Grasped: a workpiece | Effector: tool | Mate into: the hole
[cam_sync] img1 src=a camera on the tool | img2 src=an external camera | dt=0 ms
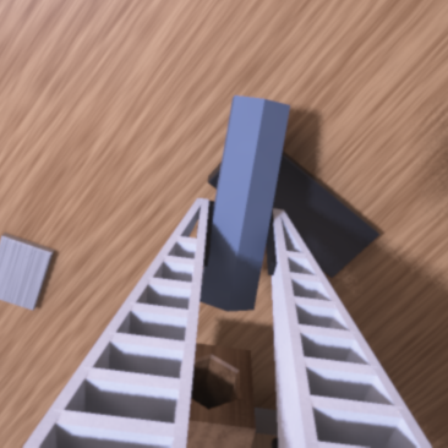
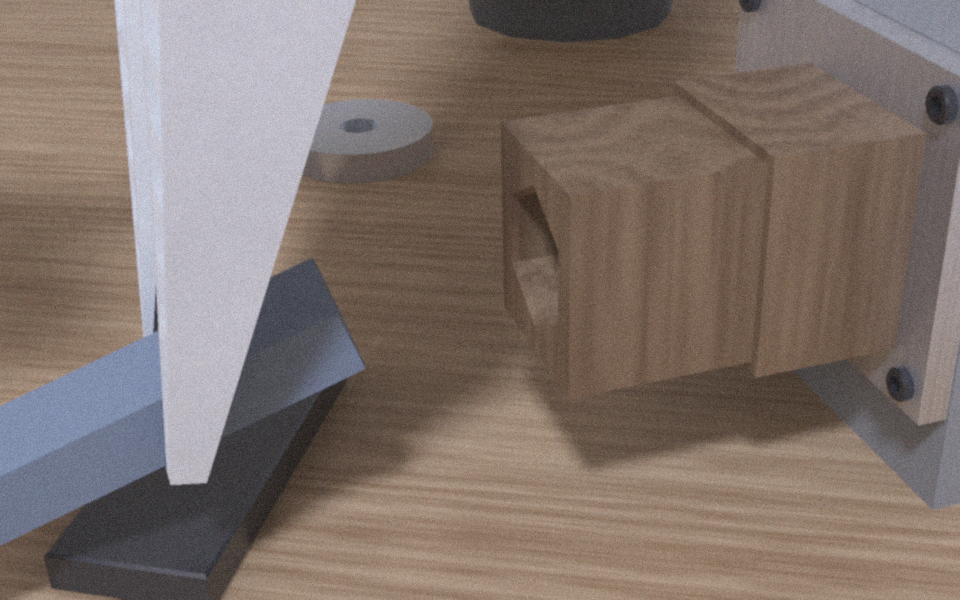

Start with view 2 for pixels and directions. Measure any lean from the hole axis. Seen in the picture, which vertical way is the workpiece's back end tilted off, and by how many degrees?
Down, 15.8°
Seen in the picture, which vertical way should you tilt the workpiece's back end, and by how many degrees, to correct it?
Up, 15.8°
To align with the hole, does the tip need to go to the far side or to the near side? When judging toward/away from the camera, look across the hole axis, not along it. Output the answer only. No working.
near side
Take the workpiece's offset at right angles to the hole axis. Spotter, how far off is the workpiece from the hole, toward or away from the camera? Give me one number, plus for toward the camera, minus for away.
-3 mm
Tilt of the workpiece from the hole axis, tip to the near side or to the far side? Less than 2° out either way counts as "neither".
near side
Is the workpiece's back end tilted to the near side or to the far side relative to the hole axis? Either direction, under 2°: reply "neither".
far side
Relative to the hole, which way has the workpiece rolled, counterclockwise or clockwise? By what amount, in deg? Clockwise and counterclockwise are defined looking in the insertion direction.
0.0°
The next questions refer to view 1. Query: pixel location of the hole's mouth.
(210,380)
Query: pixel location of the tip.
(225,300)
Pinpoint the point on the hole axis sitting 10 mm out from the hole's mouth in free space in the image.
(214,359)
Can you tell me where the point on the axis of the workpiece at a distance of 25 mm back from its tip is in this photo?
(237,233)
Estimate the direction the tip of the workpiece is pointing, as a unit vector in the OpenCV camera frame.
[-0.17, 0.99, 0.03]
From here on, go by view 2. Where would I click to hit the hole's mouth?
(533,257)
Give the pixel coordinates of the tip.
(339,312)
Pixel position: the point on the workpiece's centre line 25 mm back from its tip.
(200,379)
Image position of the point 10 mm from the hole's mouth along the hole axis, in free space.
(477,266)
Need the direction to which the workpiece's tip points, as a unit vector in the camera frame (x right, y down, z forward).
[0.90, -0.43, 0.07]
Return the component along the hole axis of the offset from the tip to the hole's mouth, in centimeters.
3.4
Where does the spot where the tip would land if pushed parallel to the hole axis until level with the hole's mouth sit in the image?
(533,278)
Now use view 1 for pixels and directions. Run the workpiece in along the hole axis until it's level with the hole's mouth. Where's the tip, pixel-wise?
(211,371)
